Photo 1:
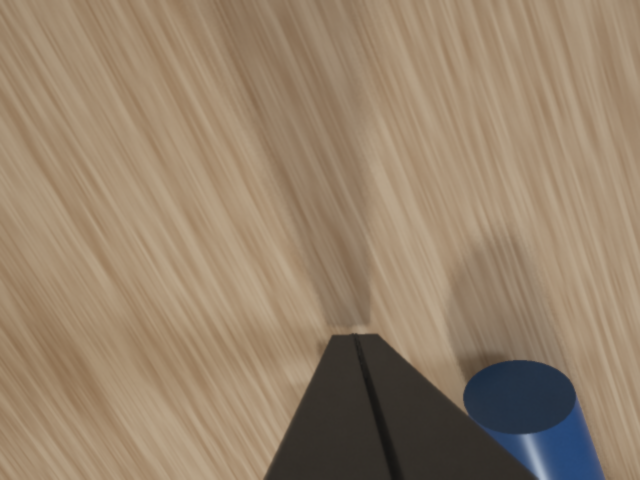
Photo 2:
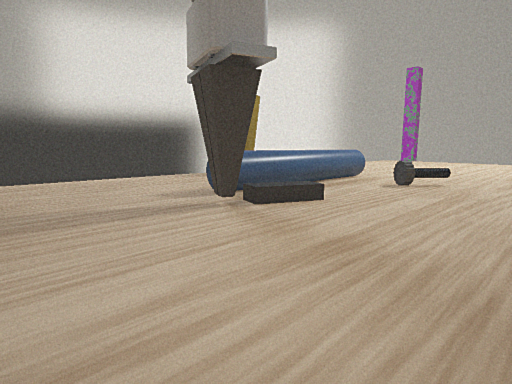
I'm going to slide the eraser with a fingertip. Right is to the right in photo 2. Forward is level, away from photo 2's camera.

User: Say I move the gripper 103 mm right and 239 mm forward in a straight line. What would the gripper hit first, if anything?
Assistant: The eraser
